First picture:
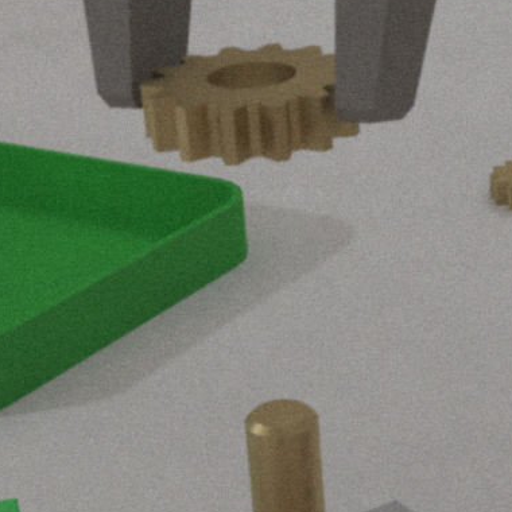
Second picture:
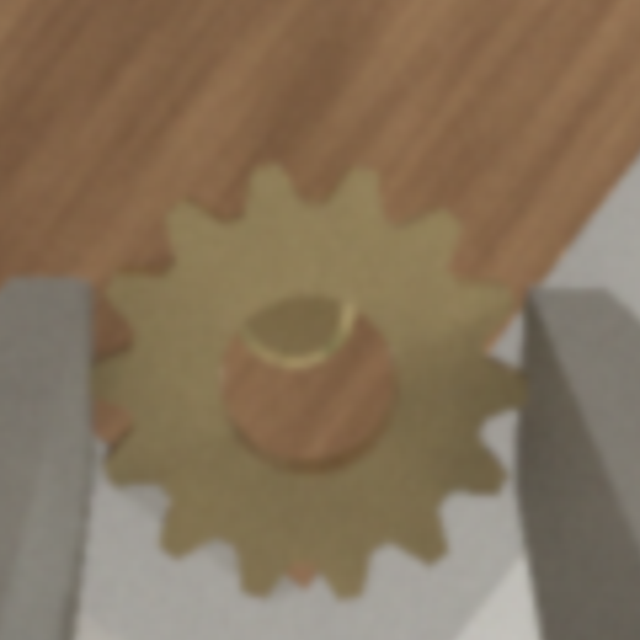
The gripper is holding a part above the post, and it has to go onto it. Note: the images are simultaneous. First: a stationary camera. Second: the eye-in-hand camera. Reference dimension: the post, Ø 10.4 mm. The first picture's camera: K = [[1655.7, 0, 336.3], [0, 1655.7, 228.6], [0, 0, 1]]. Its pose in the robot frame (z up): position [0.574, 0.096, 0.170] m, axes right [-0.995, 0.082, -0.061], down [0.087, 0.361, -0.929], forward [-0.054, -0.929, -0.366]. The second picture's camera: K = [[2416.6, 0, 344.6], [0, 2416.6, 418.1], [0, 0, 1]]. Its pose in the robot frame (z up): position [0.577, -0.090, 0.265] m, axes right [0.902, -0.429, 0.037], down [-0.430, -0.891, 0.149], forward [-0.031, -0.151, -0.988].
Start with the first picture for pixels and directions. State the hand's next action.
It's lined up and straight, so guide it straight on.

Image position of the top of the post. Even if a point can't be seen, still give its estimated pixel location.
x=280, y=412

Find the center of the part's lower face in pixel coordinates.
x=256, y=127

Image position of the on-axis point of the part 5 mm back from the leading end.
x=252, y=90

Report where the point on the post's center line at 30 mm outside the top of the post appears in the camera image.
x=264, y=213

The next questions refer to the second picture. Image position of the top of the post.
x=294, y=308

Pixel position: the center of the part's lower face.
x=306, y=373

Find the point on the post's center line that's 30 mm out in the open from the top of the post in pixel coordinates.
x=301, y=351

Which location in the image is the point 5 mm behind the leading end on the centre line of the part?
x=308, y=382

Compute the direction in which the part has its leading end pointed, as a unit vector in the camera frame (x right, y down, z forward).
[-0.03, -0.13, 0.99]

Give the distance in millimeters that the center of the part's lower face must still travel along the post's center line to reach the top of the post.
42.0 mm

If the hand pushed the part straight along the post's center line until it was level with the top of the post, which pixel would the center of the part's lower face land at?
x=296, y=308

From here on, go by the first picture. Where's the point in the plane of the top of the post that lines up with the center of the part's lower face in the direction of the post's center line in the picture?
x=279, y=412
